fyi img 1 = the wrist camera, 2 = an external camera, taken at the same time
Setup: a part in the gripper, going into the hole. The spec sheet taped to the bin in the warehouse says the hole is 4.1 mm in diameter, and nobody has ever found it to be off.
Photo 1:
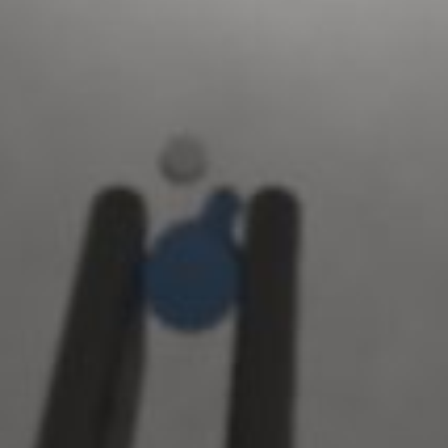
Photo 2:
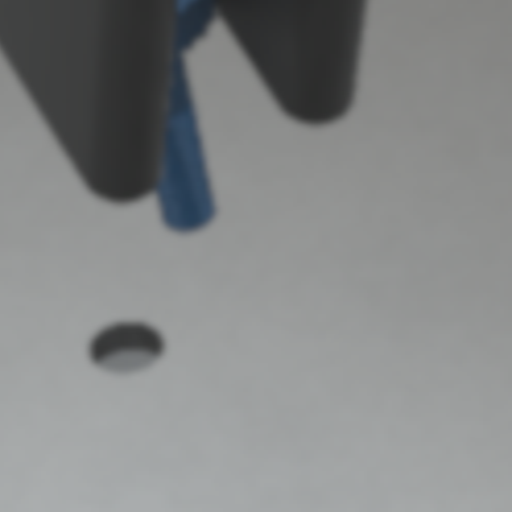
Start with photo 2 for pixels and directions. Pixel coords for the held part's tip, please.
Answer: (189, 214)
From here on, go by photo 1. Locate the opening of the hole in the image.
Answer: (183, 159)
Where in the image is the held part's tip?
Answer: (224, 204)
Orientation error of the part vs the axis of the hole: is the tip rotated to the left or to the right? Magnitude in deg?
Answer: Right, 5.0°
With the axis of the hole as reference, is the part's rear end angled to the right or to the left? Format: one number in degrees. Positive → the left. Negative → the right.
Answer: 5.0
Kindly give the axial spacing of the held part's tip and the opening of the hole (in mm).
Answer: 8 mm
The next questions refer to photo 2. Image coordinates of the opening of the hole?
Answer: (126, 347)
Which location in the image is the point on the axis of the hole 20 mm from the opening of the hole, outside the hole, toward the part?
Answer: (93, 56)
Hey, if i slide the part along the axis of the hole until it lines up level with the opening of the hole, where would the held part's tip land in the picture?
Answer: (200, 330)
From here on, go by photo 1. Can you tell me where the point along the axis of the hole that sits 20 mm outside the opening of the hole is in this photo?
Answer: (161, 243)
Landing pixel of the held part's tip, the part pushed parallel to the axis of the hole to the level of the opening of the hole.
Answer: (230, 172)
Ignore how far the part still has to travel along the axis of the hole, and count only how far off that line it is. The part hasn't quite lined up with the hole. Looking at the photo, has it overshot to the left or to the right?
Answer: It has overshot to the right.
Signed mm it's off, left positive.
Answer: -4 mm
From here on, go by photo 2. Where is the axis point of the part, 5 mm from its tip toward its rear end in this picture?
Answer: (174, 145)
